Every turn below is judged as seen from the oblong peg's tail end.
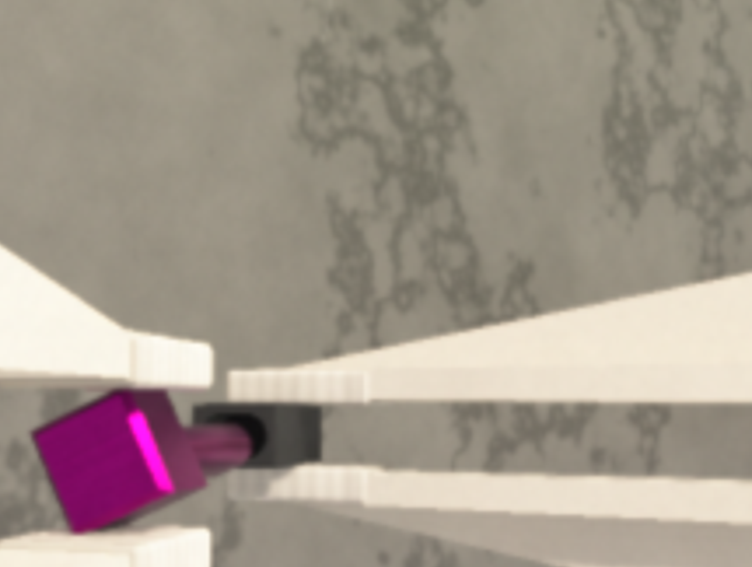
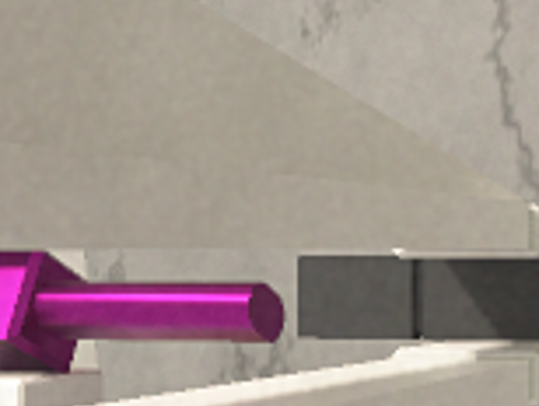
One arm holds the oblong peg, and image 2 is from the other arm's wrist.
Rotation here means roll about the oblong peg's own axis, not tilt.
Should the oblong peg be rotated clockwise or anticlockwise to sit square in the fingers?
clockwise
